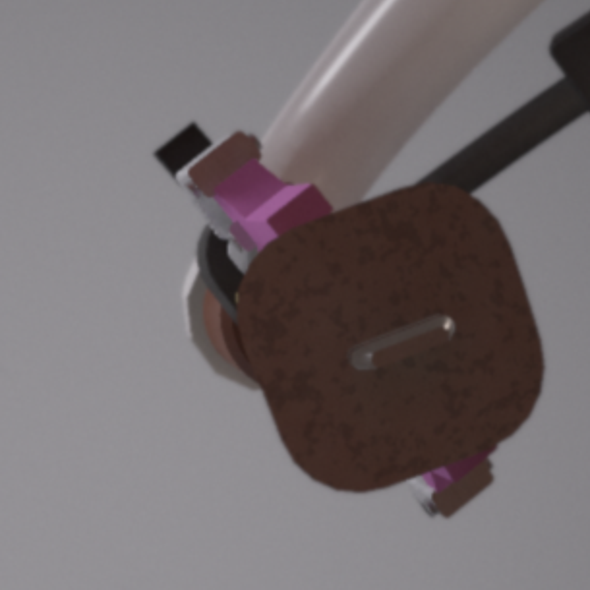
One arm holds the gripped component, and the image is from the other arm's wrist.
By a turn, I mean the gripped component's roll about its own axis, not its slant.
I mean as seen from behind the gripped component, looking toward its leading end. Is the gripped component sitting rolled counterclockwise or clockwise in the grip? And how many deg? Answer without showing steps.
Counterclockwise, 16°

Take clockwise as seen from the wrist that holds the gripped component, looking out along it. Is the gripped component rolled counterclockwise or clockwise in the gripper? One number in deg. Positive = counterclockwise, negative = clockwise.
16

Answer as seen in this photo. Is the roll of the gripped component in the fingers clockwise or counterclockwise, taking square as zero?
Clockwise
